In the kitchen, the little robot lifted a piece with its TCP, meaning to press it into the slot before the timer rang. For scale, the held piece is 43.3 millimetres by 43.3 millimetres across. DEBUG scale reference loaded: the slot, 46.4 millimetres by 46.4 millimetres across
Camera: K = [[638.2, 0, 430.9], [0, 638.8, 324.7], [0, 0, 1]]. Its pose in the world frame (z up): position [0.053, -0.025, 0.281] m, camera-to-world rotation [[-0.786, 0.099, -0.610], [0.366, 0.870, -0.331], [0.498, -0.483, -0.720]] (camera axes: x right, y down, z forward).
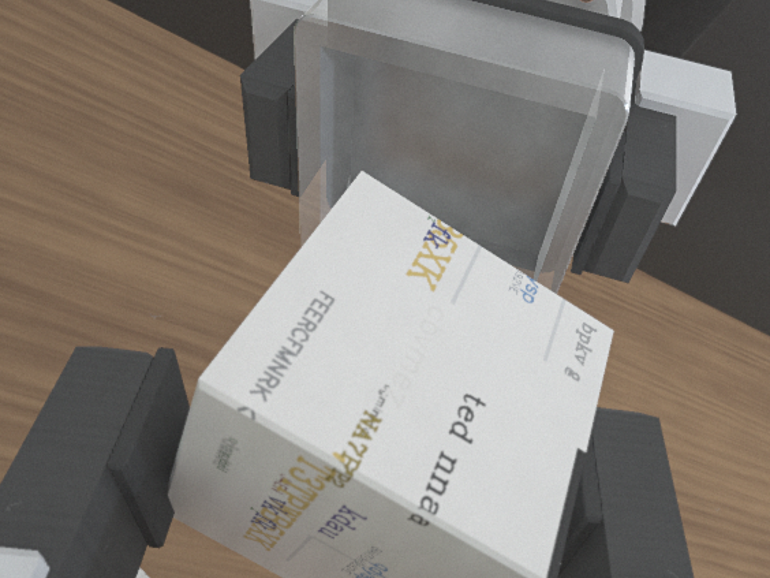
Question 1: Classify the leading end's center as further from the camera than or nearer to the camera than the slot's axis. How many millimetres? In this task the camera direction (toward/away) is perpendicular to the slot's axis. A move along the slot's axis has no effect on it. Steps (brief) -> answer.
Leading end at (431, 326), slot at (436, 196)
Gap along the axis ≈ 25.4 mm
Pushed straight in, it lands at (464, 234)
Its miss has a component of 25.5 px further from the camera
Scale that way ≈ 4.08 px/mm
Offset = 25.5 / 4.08 = 6.2 mm
Final answer: 6.2 mm further

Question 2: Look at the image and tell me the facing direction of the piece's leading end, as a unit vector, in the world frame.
[-0.73, -0.68, 0.03]

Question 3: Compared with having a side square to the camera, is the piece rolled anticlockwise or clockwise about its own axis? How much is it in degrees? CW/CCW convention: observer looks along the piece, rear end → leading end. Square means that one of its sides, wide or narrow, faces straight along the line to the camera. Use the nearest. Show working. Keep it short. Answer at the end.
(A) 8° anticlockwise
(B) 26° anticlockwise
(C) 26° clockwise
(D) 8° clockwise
Across its leading end, its midline runs from (324, 261) to (533, 389)
Square to the camera, that would run from (320, 271) to (541, 382)
So it's rolled about 8° clockwise
Final answer: D

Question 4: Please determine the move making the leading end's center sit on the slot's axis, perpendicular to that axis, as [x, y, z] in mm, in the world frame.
[6.7, -6.0, 4.0]

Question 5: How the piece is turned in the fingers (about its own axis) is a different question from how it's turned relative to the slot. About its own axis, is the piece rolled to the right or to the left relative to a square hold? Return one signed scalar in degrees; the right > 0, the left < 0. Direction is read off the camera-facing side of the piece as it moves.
18

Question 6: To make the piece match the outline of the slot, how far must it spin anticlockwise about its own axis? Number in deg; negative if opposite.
18

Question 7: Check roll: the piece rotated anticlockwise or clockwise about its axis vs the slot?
clockwise
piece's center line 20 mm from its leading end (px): (385, 417)
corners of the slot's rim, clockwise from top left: (320, 45), (596, 117), (525, 311), (320, 253)
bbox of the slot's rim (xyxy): [320, 45, 596, 311]
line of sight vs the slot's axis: 38°
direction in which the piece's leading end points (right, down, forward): [0.34, -0.68, 0.65]
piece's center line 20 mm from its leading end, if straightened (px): (397, 422)
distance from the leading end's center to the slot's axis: 9.9 mm
